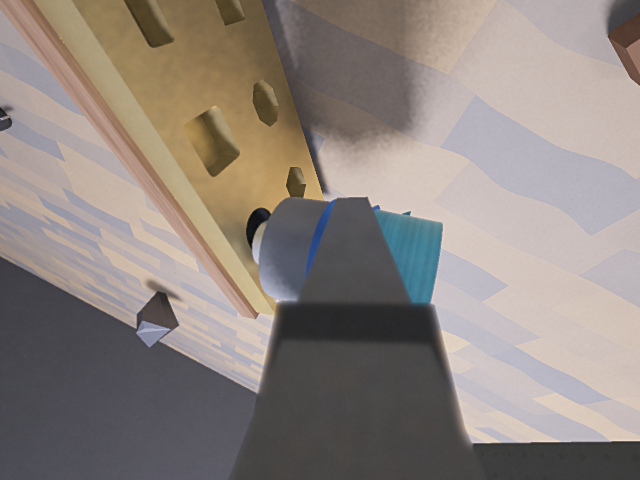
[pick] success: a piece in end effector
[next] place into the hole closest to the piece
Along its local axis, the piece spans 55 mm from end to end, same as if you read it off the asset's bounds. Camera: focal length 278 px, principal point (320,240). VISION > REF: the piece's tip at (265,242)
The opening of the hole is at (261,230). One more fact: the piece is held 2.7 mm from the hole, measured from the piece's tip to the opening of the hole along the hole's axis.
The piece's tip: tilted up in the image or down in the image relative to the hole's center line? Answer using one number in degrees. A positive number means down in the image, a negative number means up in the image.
-7.5
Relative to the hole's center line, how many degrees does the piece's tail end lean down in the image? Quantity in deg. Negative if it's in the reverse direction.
7.5
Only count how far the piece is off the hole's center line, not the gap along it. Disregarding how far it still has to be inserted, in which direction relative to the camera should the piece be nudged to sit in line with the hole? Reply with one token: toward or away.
away
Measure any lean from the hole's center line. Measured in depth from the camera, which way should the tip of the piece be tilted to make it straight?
Away from the camera
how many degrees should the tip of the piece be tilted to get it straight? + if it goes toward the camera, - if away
-7.6°
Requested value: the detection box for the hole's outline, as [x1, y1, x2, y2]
[246, 207, 275, 253]
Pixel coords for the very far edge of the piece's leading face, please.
(275,242)
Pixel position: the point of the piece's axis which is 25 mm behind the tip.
(332,256)
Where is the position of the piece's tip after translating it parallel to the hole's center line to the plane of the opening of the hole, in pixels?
(258,242)
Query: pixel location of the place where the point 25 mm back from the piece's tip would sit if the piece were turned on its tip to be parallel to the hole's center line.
(329,246)
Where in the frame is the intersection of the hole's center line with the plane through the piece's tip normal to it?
(268,231)
